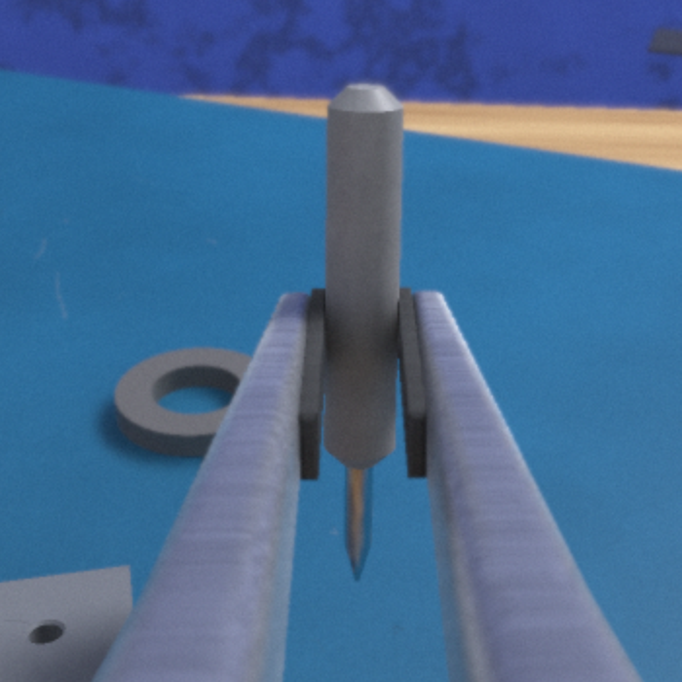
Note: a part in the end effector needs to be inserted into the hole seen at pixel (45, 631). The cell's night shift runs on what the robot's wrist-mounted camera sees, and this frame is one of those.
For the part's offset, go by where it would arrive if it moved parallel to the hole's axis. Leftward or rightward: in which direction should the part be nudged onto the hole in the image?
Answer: Leftward

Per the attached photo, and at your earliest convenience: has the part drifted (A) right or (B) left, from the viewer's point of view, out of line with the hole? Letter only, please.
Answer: A

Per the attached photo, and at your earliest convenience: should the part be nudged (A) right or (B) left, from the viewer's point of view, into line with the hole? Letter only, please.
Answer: B

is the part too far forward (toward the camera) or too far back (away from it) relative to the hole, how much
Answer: too far back, 1.5 mm

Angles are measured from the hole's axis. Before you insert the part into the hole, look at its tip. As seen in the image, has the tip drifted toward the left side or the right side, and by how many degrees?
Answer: The left side, 2 degrees

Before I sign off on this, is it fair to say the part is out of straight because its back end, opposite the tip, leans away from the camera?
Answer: Yes
